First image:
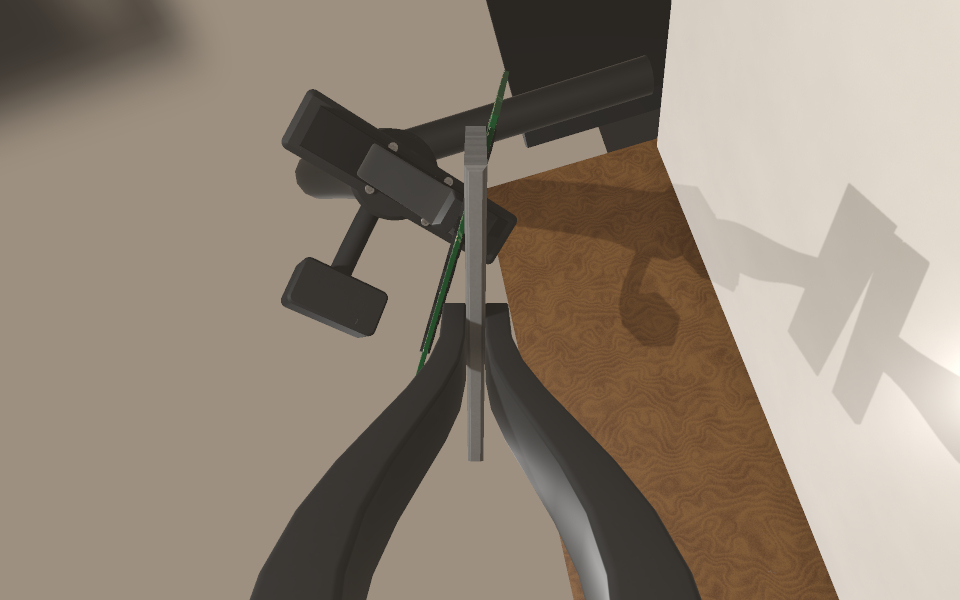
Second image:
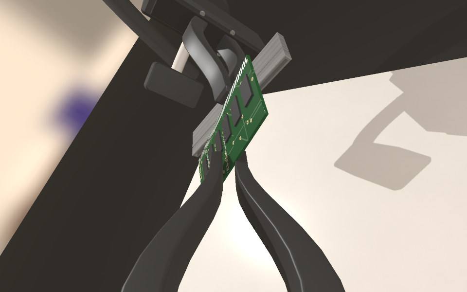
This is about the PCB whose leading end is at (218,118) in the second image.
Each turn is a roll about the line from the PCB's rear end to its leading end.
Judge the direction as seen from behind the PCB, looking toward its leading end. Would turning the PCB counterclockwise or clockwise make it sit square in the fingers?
Counterclockwise
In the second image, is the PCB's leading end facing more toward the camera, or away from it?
Away
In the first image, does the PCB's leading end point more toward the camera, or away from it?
Toward
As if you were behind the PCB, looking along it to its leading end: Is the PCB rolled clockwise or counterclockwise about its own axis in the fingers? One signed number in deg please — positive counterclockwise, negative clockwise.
-21
